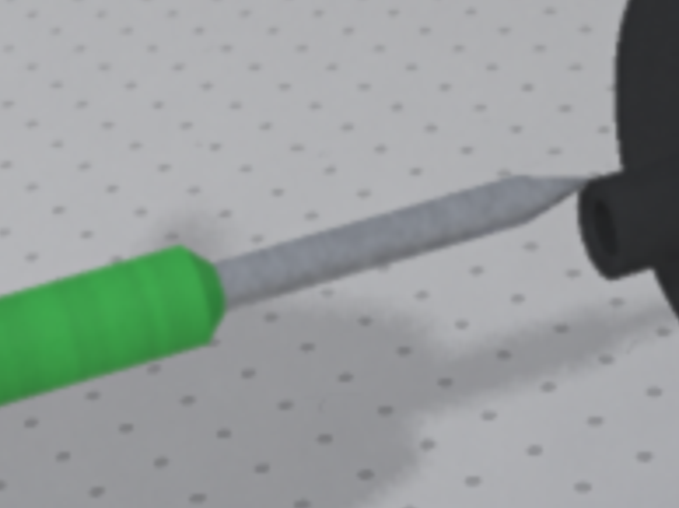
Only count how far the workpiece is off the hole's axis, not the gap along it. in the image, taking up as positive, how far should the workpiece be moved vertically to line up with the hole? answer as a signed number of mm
-4 mm

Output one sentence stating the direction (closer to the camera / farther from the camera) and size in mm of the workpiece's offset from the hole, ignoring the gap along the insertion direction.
The workpiece is 3 mm closer to the camera.

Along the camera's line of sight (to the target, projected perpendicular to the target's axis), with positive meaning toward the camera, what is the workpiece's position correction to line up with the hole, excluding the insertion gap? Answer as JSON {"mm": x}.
{"mm": -3}

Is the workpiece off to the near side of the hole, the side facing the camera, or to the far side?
near
